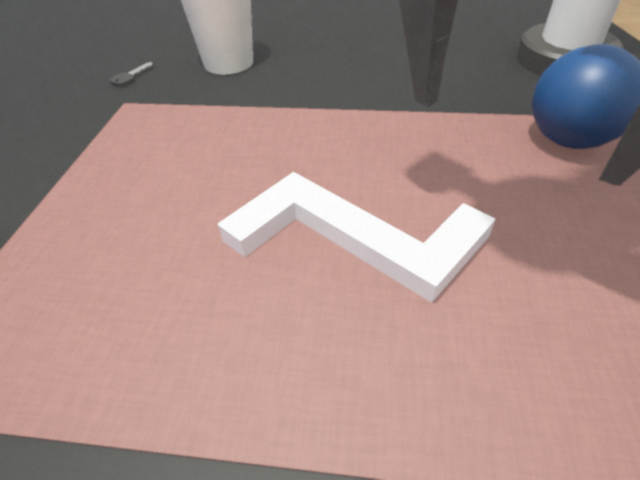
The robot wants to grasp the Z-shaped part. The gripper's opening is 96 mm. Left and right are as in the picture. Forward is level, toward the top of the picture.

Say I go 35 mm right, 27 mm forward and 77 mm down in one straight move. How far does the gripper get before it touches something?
About 78 mm
